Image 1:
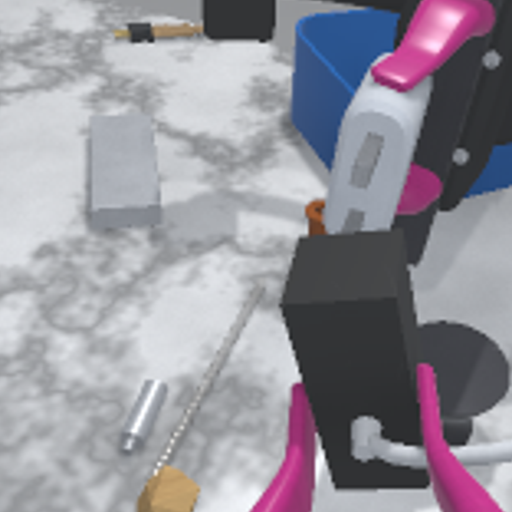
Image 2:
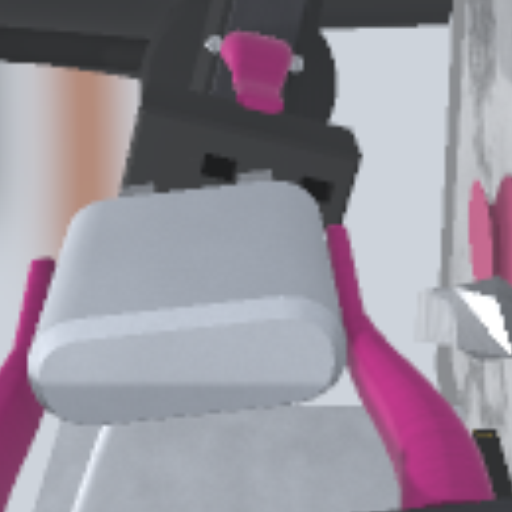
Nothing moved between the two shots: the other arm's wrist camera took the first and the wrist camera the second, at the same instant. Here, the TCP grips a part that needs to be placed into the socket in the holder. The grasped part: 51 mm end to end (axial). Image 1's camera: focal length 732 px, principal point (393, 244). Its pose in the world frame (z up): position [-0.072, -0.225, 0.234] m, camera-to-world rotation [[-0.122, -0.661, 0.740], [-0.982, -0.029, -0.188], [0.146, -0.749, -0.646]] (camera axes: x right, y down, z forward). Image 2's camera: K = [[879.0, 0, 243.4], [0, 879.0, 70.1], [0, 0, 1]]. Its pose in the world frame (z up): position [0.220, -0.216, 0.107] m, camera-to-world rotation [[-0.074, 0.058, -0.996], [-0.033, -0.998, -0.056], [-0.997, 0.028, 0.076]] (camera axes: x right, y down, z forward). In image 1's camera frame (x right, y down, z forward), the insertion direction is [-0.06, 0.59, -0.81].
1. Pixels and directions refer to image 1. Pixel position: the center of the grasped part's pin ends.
(350, 216)
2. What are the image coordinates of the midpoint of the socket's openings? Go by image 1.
(375, 349)
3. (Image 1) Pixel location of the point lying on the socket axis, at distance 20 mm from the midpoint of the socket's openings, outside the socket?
(382, 288)
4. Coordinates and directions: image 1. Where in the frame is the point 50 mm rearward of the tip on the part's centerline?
(389, 124)
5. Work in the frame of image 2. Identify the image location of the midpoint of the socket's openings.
(267, 178)
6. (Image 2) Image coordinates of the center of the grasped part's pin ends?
(197, 186)
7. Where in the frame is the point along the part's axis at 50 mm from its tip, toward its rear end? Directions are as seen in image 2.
(187, 366)
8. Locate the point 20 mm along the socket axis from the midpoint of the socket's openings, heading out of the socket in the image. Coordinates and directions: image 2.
(270, 216)
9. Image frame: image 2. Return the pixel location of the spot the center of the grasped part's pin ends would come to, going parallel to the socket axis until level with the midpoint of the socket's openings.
(203, 139)
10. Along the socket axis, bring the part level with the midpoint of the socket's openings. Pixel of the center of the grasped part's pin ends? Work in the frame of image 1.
(336, 293)
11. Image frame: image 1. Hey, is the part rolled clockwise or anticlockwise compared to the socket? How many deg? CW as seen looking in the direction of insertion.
anticlockwise, 21°
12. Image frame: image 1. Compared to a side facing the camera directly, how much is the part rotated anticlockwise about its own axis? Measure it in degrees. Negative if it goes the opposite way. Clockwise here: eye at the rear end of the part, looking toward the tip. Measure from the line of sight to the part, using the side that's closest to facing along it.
-8
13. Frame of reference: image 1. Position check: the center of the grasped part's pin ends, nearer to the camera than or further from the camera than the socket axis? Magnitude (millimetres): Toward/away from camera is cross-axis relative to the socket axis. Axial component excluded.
nearer, 13.7 mm
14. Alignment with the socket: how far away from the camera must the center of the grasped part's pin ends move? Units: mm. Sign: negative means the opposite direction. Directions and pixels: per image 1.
+13.7
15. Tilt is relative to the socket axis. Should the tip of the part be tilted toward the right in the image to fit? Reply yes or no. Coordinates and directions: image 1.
yes
